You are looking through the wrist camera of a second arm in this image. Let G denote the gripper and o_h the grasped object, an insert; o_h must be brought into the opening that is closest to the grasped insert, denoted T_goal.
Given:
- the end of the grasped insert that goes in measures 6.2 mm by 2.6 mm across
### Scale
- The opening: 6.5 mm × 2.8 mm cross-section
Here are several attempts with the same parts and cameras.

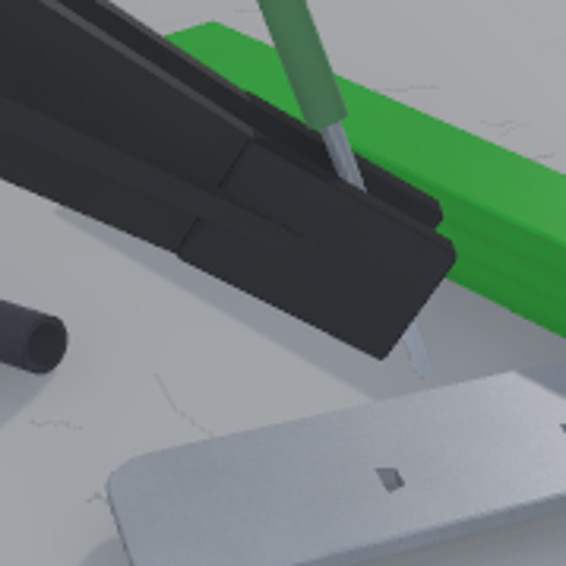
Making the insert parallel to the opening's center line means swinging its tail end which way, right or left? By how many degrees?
14 deg right
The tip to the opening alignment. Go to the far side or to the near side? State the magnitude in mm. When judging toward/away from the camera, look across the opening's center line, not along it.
1.0 mm to the near side
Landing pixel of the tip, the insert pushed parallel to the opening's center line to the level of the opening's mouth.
[433, 470]

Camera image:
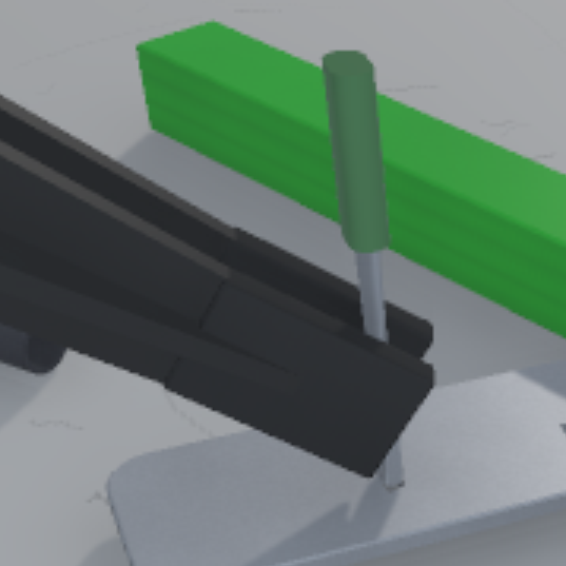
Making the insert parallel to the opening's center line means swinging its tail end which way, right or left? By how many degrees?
0 deg
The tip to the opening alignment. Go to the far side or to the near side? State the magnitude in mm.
0.0 mm
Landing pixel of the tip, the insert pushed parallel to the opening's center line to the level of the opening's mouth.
[390, 478]

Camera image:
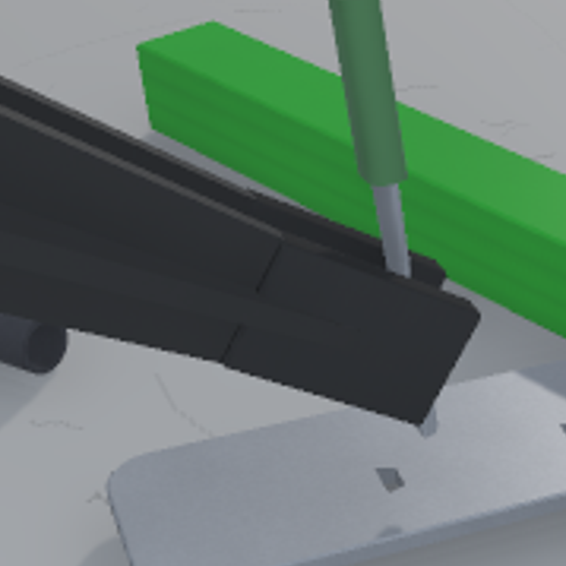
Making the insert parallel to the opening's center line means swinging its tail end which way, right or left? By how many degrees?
4 deg right
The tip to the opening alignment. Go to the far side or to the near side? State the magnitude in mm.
1.3 mm to the near side
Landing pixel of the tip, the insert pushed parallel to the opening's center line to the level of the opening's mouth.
[429, 469]

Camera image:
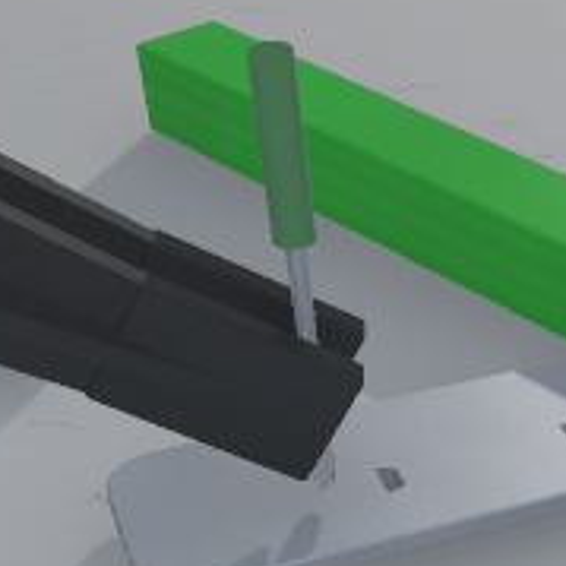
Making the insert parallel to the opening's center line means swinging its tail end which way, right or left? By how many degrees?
0 deg
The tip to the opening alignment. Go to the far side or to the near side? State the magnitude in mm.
2.4 mm to the far side
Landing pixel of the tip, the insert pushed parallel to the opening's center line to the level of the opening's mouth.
[328, 495]

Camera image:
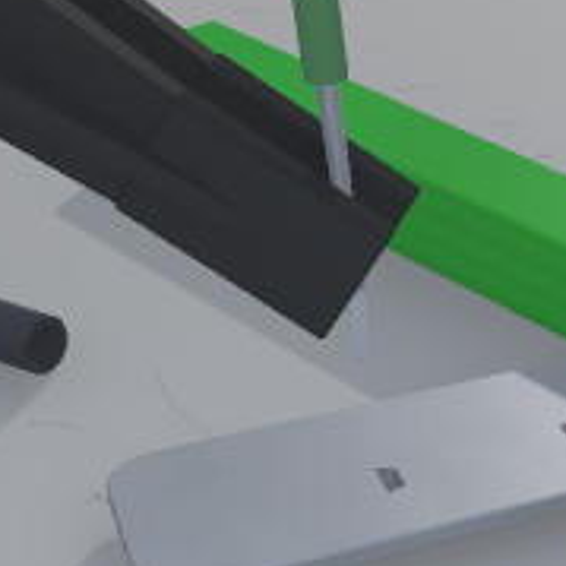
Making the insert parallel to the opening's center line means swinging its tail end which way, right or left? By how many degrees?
1 deg right
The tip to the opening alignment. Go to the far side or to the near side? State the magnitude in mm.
2.7 mm to the far side
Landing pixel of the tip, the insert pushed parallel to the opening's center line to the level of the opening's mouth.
[379, 490]

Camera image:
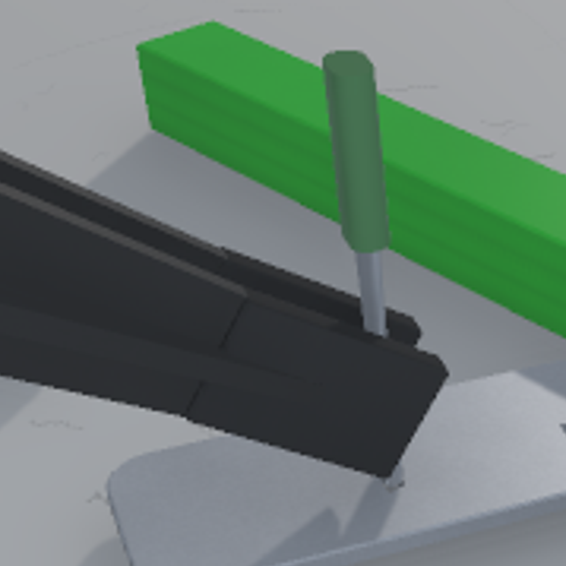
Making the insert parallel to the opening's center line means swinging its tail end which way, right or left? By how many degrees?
0 deg
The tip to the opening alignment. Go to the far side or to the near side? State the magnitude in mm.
0.0 mm
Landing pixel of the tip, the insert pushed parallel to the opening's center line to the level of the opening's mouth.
[390, 478]

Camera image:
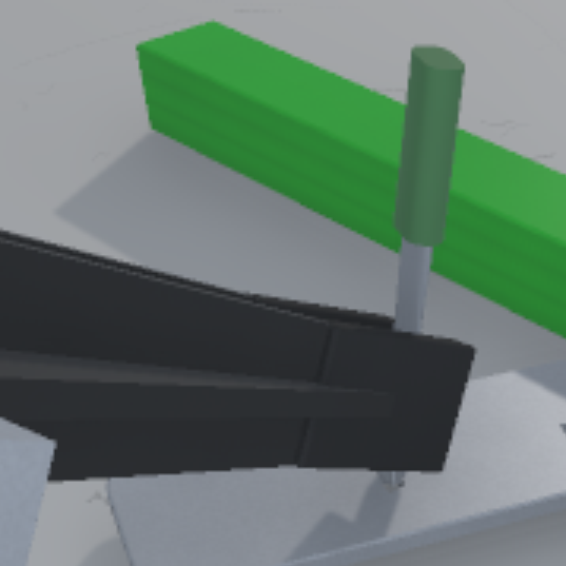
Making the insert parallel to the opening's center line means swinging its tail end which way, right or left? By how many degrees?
10 deg left
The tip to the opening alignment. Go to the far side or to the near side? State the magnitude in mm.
0.0 mm
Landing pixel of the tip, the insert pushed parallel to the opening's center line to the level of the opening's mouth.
[390, 478]

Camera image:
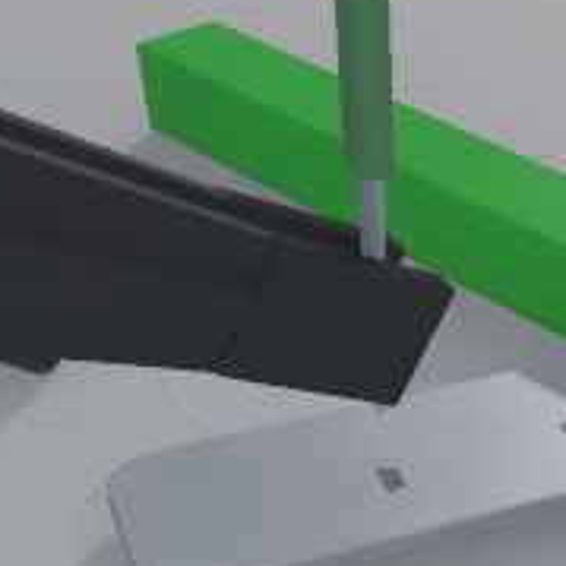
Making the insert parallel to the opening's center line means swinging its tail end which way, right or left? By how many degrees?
3 deg left
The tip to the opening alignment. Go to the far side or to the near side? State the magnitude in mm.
1.3 mm to the near side
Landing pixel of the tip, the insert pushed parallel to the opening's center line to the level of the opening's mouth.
[387, 473]
